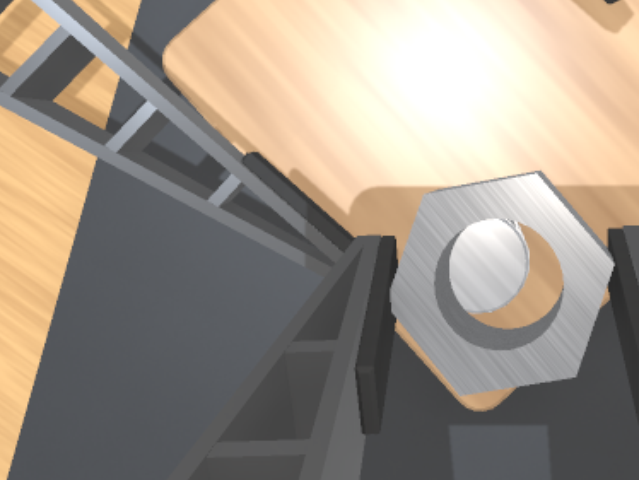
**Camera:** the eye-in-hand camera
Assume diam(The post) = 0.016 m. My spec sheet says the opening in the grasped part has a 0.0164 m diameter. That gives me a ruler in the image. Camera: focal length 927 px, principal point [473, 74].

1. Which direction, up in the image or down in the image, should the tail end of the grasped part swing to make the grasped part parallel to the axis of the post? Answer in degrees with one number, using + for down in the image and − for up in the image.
-1

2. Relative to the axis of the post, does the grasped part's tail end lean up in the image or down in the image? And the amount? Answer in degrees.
down, 1 degree
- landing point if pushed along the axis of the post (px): [505, 260]

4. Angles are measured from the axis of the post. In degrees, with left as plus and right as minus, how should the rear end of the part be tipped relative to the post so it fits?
-5°

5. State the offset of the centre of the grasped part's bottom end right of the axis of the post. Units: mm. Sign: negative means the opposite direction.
4.1

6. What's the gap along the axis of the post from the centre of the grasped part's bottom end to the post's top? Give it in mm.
Can't tell exactly from nearly end-on: roughly 3 to 18 mm. A look from the side would help.
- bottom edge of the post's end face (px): [478, 310]
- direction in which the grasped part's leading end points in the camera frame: [0.11, 0.07, 0.99]
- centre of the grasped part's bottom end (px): [506, 269]
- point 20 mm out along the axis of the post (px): [476, 280]
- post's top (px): [478, 262]
